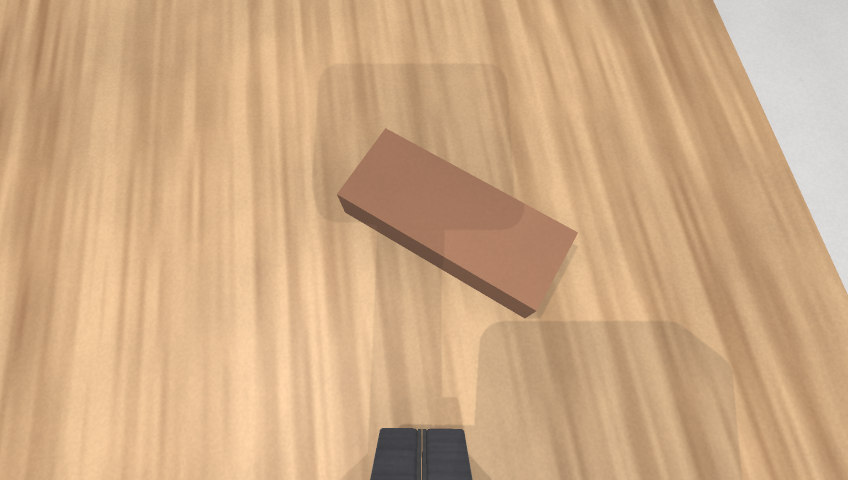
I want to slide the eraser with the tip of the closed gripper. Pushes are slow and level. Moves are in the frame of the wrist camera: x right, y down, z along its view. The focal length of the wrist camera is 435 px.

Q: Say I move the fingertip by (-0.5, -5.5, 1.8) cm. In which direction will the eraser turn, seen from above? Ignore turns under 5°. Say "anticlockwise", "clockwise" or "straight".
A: clockwise
